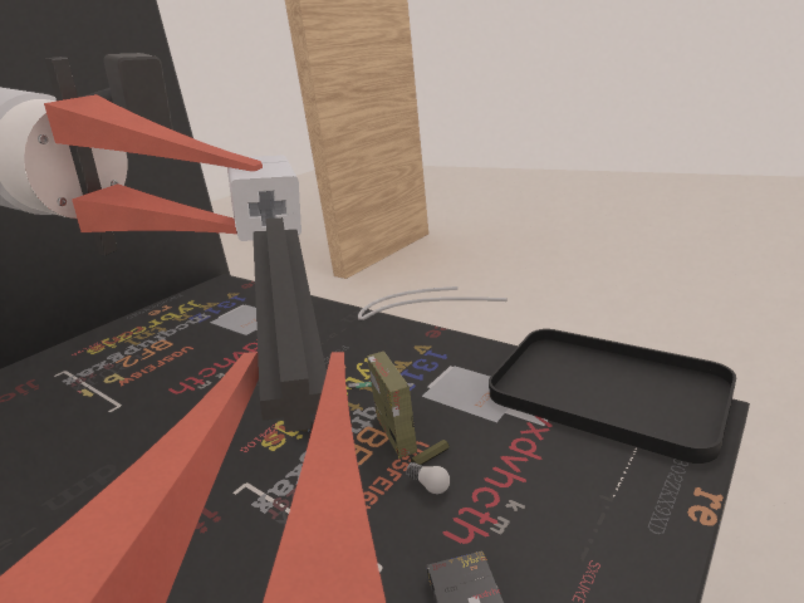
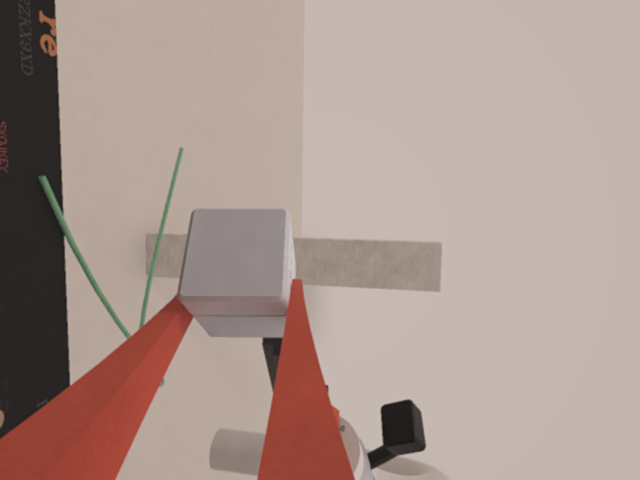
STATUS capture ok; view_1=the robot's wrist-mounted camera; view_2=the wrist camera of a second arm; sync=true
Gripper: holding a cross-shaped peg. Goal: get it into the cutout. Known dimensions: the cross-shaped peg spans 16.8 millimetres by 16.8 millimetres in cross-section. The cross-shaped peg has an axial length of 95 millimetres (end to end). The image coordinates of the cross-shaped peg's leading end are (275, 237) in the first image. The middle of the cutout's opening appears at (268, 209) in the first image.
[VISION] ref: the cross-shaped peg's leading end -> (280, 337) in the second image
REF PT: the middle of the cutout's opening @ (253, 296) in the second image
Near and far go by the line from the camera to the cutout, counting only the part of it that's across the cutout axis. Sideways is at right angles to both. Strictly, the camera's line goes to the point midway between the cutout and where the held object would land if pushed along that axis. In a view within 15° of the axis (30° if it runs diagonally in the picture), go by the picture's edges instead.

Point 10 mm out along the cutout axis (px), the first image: (270, 216)
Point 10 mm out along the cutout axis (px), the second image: (256, 305)
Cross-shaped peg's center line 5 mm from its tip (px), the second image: (280, 341)
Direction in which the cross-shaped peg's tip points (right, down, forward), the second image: [0.04, -0.55, -0.83]
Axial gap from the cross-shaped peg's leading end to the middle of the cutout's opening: 4.84 cm
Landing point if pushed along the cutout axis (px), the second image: (270, 302)
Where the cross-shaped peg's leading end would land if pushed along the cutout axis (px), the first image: (261, 196)

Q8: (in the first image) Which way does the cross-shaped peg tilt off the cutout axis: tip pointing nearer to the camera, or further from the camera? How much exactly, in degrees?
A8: 1° nearer

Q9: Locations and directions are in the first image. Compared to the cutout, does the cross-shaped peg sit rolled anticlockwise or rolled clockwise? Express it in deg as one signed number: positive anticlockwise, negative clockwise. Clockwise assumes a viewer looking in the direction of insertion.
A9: 0

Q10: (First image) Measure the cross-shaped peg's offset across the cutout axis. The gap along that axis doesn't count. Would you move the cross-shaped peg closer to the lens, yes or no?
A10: No

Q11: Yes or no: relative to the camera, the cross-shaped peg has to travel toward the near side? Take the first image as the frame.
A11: No

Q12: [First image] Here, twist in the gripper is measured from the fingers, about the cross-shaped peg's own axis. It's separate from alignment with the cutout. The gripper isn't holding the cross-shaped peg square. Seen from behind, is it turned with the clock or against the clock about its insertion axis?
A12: It's turned with the clock.

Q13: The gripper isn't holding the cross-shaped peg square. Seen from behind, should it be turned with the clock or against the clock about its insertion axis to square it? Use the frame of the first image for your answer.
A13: It should be turned against the clock.

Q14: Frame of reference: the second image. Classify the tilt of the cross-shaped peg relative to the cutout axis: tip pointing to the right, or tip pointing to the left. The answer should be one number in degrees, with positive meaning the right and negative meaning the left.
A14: 4

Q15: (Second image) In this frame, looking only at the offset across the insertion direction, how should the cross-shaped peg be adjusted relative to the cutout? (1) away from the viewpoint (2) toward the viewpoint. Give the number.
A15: 1

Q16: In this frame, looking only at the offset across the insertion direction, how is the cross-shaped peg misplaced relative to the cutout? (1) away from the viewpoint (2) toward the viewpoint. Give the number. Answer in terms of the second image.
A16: 2
